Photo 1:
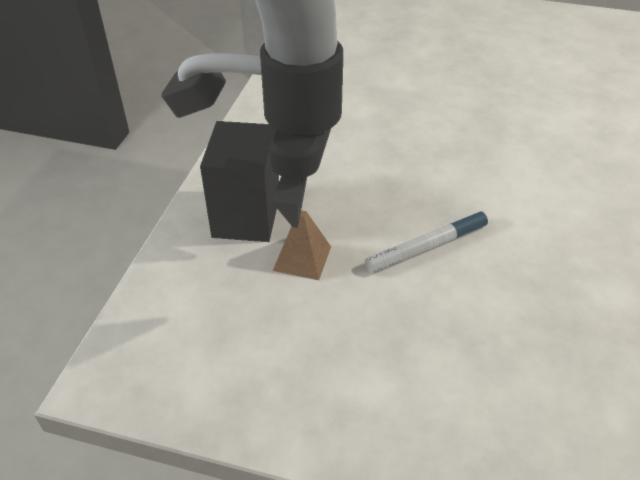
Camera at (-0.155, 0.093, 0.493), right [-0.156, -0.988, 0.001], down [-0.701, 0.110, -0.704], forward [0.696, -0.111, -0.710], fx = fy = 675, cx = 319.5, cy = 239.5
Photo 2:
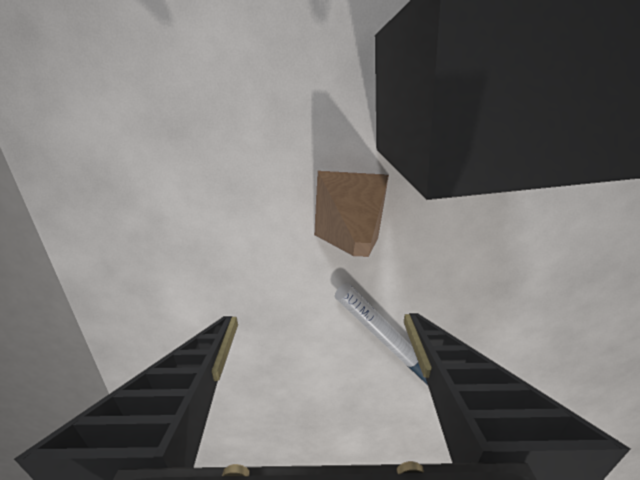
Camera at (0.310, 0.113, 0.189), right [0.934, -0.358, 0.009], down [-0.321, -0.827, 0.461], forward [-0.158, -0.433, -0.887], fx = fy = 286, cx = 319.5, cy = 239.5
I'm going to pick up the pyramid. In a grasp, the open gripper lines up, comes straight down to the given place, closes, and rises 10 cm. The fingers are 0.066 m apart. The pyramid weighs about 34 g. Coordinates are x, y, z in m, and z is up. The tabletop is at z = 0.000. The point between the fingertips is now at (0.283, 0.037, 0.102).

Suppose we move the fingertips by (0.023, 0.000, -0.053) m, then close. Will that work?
Yes
